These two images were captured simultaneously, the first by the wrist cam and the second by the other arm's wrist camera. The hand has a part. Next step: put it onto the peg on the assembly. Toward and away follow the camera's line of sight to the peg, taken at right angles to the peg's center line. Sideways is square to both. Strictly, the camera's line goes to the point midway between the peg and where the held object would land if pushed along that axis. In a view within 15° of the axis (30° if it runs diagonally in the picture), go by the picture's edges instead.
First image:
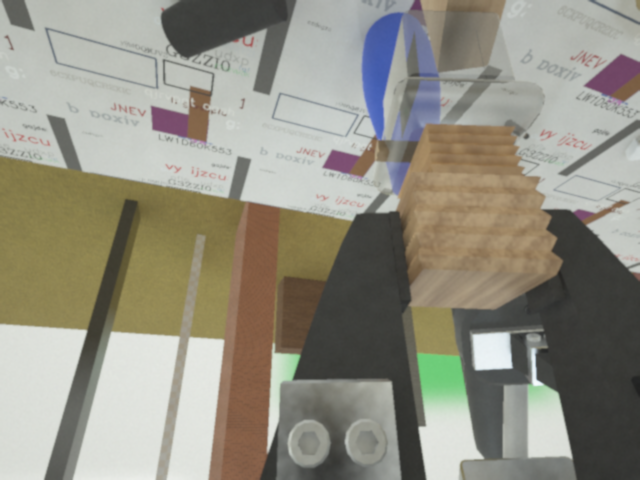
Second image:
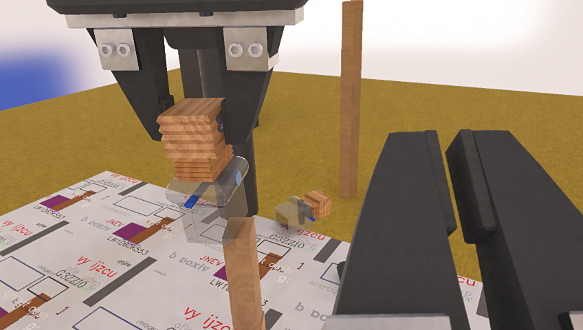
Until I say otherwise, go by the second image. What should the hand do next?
Tilt the part's tail end 3 degrees right, pivoting on its leading end. Roll it 10 degrees counterclockwise, as seen from its tail end. Shift the part 10.1 mm right and 2.1 mm to the far side. Then slide it straight on.
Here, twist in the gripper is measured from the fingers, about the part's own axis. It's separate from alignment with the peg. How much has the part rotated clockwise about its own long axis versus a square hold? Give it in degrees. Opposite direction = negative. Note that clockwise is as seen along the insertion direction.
1
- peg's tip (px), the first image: (469, 34)
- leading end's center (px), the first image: (433, 64)
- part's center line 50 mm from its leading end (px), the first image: (455, 226)
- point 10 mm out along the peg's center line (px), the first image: (477, 59)
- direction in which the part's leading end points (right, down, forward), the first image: [0.04, -0.91, 0.42]
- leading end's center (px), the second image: (218, 226)
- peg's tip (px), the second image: (238, 227)
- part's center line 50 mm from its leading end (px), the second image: (200, 136)
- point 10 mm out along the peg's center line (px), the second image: (237, 211)
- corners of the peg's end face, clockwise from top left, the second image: (229, 217), (254, 217), (249, 239), (221, 239)
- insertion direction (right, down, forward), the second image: [0.04, 0.91, 0.40]
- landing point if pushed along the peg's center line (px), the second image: (219, 232)
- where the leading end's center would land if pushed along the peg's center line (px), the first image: (431, 55)
